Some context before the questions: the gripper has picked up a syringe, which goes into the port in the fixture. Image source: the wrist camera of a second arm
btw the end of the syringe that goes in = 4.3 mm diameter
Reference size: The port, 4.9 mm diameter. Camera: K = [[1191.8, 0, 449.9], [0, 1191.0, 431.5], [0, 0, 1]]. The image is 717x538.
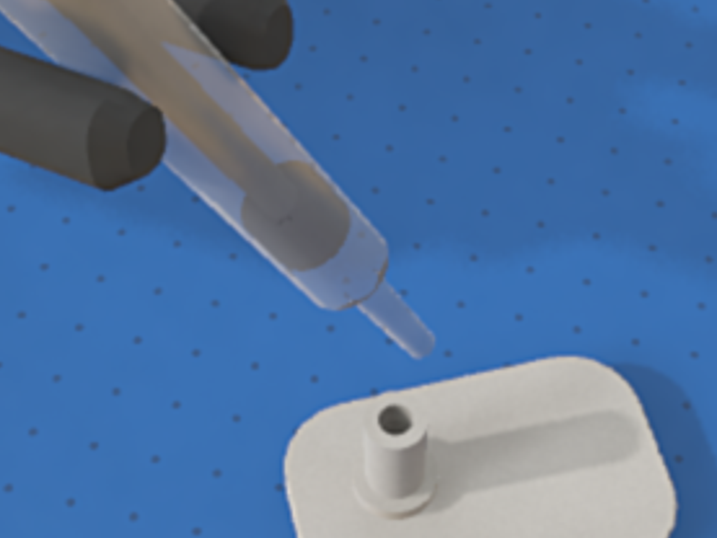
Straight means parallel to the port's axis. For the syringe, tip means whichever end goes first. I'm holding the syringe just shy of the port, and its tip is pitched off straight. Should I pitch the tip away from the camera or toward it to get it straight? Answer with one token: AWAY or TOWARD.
TOWARD
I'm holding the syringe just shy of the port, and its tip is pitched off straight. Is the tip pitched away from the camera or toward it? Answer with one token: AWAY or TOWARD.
AWAY
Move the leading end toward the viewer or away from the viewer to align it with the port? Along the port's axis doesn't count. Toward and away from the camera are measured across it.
away
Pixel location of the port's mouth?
(395, 419)
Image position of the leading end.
(421, 344)
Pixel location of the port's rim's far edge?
(396, 404)
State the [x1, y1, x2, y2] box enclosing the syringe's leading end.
[408, 331, 434, 357]
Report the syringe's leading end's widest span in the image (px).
29 px
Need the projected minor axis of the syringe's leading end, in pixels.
23 px
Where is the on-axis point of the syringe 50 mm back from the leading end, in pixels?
(170, 88)
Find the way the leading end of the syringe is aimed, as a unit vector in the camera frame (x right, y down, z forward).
[0.40, 0.37, 0.84]
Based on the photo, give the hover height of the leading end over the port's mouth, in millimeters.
24.3 mm
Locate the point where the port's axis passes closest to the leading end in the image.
(396, 324)
